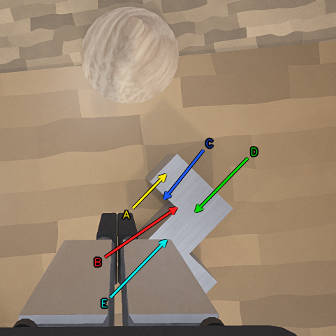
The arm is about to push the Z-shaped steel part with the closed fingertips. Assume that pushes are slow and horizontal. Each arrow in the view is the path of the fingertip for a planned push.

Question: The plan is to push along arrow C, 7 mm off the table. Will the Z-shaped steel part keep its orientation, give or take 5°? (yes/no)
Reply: no
